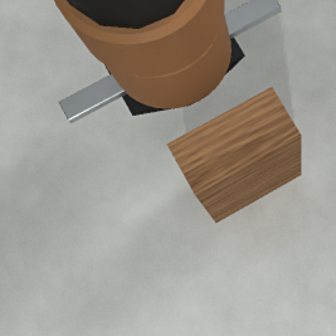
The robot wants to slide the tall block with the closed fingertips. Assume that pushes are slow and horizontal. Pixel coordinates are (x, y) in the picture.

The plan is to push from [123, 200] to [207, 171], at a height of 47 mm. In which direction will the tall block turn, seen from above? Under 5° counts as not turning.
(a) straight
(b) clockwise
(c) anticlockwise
a
